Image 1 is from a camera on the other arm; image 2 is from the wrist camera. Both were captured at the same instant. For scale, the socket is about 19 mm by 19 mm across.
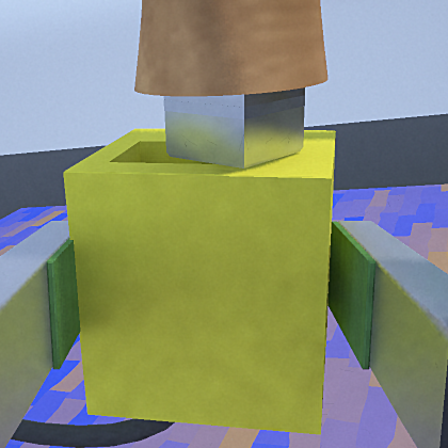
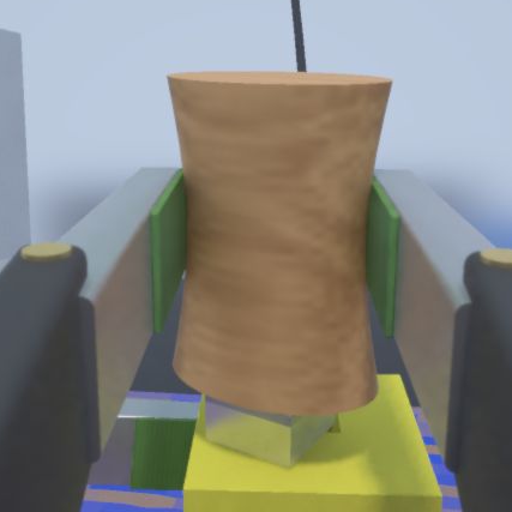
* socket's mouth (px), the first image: (176, 151)
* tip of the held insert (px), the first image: (235, 154)
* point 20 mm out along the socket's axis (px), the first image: (171, 33)
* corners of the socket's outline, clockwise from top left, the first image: (108, 162), (139, 141), (237, 142), (220, 164)
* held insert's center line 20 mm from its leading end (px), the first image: (234, 30)
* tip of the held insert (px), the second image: (271, 433)
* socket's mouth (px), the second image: (286, 405)
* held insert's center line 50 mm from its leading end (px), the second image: (274, 154)
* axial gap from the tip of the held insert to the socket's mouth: 0.3 mm
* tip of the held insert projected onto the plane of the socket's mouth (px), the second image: (271, 435)
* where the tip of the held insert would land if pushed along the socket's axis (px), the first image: (235, 156)
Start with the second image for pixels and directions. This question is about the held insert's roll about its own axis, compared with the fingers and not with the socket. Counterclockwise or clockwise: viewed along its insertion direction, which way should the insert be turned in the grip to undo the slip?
It should be turned counterclockwise in the grip.
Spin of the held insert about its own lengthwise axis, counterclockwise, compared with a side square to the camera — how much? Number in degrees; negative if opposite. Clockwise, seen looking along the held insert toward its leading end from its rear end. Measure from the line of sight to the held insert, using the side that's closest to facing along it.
-29.7
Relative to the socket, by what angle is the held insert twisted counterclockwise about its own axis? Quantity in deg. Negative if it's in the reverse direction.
-29.7
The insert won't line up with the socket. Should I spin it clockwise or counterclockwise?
Spin it 29.7° counterclockwise.
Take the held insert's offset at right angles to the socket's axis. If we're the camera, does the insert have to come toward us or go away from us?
away from us
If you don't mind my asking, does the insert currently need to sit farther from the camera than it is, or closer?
farther
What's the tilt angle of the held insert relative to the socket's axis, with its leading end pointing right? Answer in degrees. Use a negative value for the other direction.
0.0
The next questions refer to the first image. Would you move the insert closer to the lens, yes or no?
No
